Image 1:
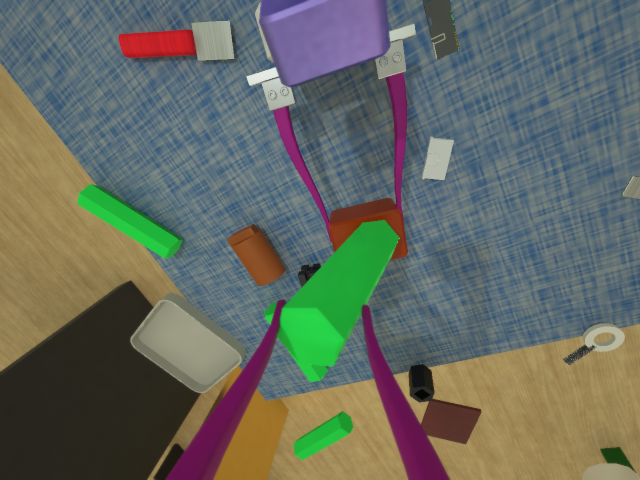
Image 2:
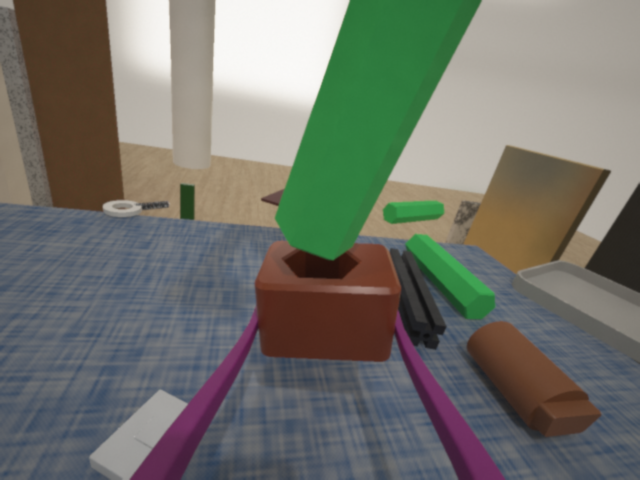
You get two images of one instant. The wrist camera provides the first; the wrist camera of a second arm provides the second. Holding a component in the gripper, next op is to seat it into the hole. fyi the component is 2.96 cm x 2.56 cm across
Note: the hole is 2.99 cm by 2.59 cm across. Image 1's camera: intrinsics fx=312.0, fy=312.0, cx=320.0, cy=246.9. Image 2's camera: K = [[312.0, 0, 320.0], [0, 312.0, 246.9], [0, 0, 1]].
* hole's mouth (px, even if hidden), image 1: (373, 242)
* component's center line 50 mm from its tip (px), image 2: (376, 89)
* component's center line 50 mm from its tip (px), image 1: (354, 272)
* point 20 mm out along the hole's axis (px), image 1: (376, 254)
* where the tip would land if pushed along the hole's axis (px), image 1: (375, 231)
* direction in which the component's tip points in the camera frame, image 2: [-0.36, 0.78, 0.51]
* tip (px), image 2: (313, 235)
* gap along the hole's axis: 14 mm
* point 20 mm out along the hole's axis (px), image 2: (322, 212)
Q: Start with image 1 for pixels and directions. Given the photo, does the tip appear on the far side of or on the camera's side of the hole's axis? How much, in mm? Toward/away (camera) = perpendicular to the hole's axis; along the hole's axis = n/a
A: camera's side, 7 mm
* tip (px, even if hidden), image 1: (377, 239)
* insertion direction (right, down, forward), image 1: [0.04, -0.40, 0.91]
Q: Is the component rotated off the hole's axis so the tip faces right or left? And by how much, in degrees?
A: right, 20 degrees
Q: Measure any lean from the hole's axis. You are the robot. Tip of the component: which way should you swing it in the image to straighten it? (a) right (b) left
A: b
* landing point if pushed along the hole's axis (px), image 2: (312, 269)
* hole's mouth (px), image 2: (321, 259)
